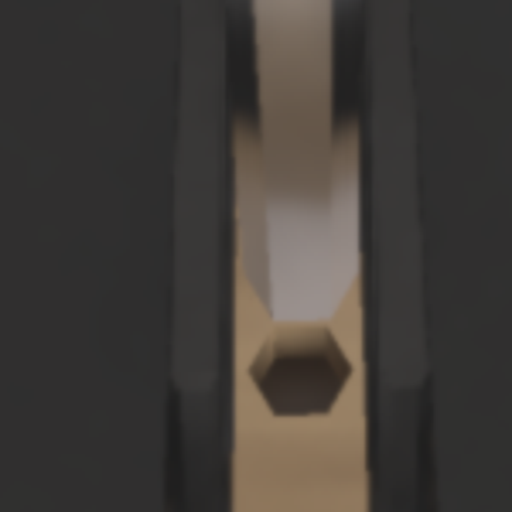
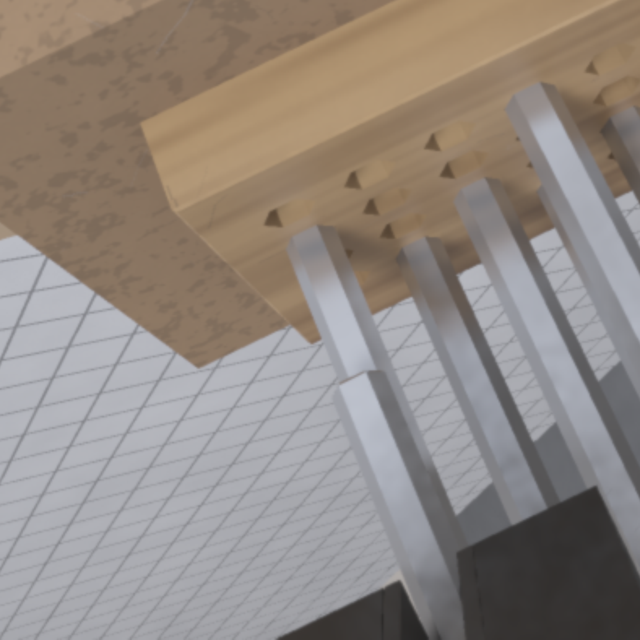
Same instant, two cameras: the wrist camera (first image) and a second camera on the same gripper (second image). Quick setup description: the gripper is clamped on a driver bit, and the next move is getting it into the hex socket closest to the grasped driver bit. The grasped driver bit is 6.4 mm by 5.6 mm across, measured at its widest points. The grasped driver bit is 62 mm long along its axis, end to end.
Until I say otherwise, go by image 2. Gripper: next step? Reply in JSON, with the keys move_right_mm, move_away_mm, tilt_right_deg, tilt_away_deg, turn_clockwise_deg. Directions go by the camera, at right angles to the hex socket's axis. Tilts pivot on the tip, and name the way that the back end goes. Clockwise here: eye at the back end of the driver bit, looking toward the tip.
{"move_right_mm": 0.1, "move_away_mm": 0.0, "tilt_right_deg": 0, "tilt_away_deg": 0, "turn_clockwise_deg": 0}
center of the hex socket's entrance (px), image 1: [300, 370]
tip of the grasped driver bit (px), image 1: [301, 274]
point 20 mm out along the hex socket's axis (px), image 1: [299, 280]
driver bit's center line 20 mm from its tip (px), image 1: [298, 162]
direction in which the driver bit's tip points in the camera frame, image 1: [-0.02, 0.35, 0.94]
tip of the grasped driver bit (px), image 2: [357, 381]
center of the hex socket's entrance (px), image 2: [289, 213]
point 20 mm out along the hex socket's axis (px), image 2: [353, 370]
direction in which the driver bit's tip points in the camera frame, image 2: [-0.38, -0.79, 0.48]
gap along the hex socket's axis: 21 mm
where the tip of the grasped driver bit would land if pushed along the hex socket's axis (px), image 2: [288, 213]
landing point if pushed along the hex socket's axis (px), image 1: [301, 370]
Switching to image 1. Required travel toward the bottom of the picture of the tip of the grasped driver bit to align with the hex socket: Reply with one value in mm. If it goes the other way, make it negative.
0
